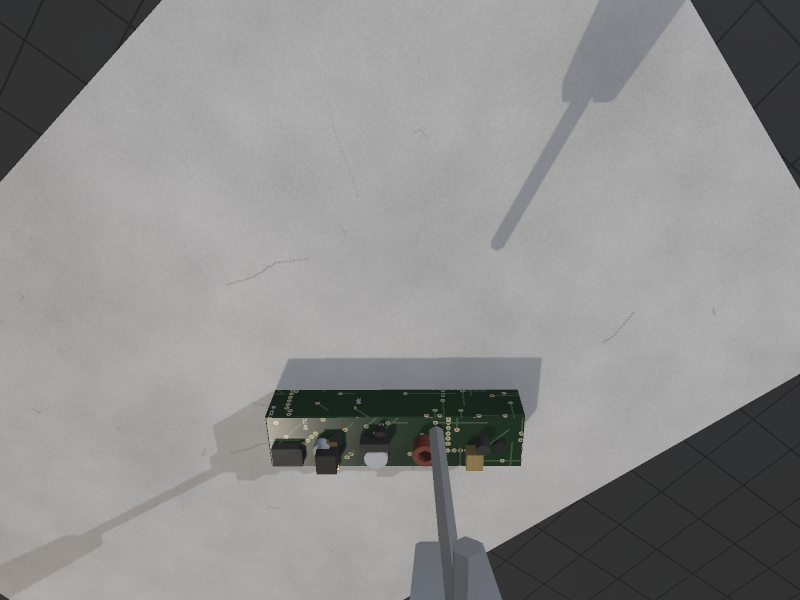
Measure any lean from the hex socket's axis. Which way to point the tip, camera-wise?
Toward the camera.

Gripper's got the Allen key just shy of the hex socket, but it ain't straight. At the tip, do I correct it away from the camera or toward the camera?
Toward

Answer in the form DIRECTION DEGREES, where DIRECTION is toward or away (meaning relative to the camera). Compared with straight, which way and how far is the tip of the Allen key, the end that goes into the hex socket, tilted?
away 6

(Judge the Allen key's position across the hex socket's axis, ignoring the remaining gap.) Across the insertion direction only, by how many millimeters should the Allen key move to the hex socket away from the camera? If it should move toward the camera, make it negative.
+26.0 mm

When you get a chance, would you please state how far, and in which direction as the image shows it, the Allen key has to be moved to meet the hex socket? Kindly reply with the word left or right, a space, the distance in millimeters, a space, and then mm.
left 3.4 mm

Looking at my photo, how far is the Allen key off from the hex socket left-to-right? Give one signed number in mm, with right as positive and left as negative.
+3.4 mm

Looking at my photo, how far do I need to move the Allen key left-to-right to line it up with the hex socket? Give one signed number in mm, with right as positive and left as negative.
-3.4 mm

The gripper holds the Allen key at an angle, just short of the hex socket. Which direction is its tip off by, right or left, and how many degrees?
Left, 2 degrees

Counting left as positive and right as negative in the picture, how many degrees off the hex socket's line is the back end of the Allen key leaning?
-2°
